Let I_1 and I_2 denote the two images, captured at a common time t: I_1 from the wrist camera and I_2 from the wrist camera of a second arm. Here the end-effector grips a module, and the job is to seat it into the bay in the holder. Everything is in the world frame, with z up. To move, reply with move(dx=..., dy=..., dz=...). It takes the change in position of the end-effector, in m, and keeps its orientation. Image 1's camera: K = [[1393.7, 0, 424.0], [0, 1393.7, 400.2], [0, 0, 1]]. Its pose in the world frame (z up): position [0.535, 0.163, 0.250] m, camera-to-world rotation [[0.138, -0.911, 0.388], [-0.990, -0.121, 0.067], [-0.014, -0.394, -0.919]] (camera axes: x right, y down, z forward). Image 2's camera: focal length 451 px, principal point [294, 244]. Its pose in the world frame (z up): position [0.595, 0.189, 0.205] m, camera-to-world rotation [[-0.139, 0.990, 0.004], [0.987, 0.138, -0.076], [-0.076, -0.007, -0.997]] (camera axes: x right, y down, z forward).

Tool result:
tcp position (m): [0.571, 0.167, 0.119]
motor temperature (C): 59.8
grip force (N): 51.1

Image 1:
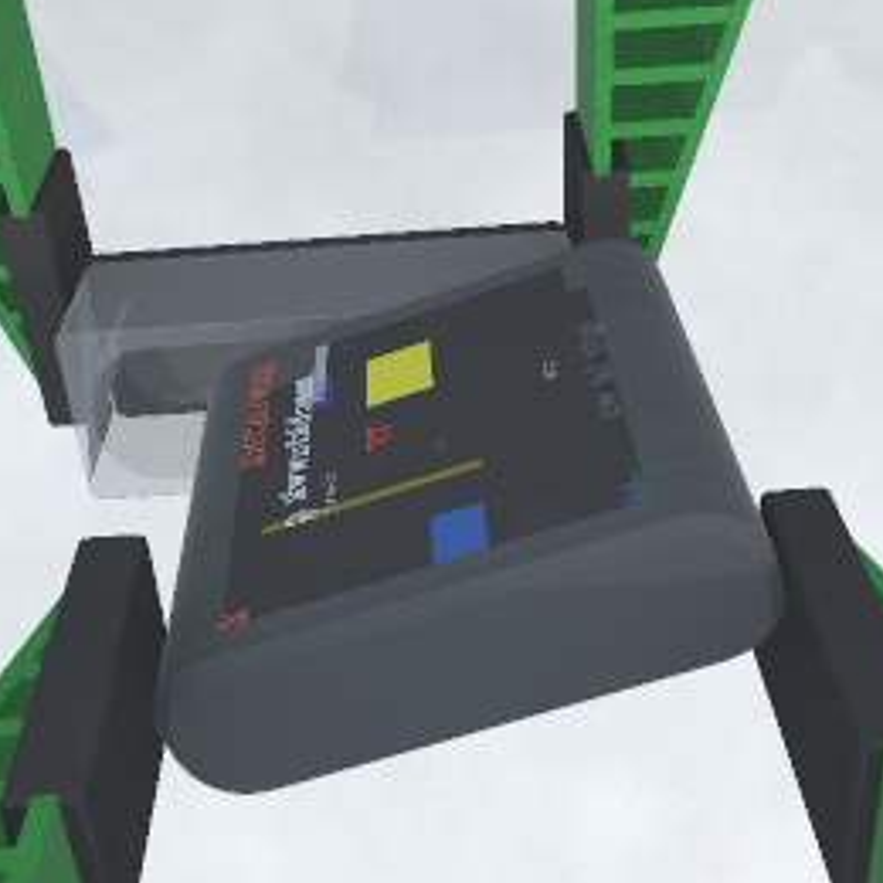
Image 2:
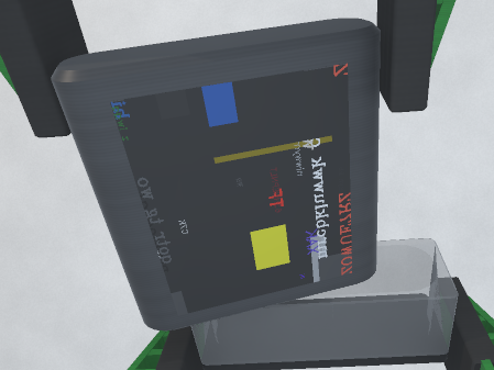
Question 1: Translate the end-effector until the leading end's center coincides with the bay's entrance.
move(dx=-0.006, dy=0.013, dz=-0.007)
